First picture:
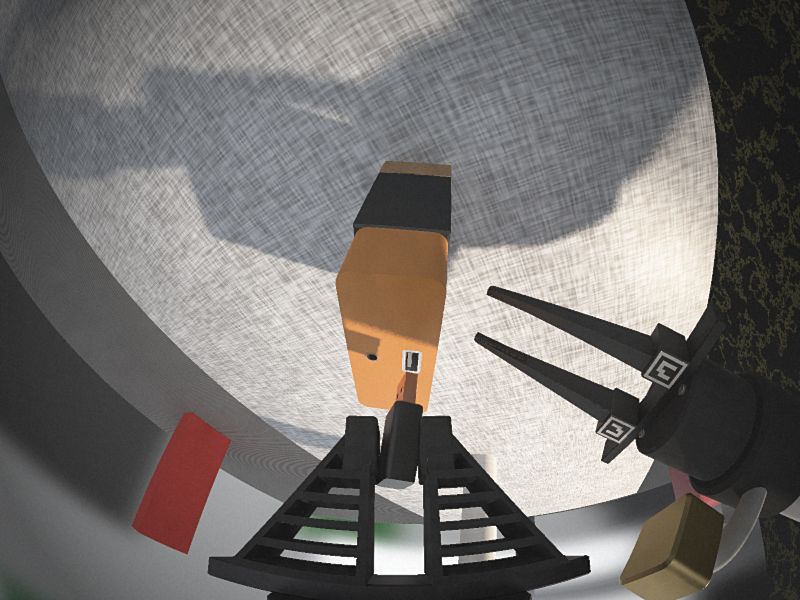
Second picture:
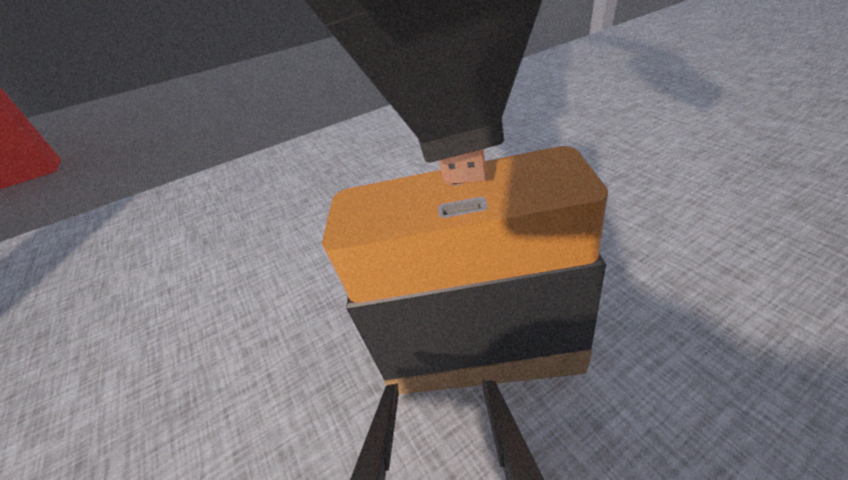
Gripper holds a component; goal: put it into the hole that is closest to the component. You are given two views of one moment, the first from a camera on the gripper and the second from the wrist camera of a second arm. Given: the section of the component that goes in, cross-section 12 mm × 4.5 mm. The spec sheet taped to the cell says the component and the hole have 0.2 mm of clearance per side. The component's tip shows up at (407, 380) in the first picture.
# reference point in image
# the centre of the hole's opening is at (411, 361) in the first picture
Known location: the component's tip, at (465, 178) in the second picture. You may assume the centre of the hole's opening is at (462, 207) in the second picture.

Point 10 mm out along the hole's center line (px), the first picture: (408, 384)
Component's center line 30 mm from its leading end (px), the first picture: (397, 462)
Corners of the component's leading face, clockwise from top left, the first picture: (405, 370), (418, 373), (408, 389), (397, 386)
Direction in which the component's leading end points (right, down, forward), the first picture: [0.11, -0.71, 0.69]
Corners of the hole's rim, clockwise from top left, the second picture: (441, 206), (481, 198), (484, 208), (443, 215)
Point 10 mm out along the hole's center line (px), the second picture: (458, 179)
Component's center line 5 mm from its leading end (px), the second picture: (462, 163)
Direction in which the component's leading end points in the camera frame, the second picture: [0.22, 0.72, 0.66]
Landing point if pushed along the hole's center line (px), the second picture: (469, 205)
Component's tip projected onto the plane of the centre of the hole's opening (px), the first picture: (410, 358)
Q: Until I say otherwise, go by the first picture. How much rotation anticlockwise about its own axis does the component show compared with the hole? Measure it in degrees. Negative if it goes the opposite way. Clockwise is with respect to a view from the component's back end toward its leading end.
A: -14
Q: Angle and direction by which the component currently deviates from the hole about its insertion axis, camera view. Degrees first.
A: 14° clockwise
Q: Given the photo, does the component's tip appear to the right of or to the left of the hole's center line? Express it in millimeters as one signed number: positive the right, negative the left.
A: -0.6
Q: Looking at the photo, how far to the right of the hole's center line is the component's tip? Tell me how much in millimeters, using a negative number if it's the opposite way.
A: -0.6
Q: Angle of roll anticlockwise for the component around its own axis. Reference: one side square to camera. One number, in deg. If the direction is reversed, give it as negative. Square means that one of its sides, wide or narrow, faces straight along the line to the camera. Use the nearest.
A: -12
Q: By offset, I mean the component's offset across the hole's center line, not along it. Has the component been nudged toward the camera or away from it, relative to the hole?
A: Toward it
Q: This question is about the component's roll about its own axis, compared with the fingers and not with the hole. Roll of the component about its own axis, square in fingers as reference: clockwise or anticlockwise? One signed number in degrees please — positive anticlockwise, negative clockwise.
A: -14
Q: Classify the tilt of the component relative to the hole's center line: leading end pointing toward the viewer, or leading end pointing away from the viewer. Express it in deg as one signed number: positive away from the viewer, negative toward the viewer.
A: -2
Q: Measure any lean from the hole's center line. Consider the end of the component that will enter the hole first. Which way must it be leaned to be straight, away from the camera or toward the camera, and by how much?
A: Away from the camera, 2°
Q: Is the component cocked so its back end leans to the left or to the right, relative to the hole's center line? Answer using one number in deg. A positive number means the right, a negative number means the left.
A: 1
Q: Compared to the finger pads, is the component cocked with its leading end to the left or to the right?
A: Right
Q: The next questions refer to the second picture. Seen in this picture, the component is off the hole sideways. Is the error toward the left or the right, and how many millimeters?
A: Toward the right, 2.1 mm
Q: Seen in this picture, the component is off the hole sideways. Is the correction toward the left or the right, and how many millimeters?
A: Toward the left, 2.1 mm
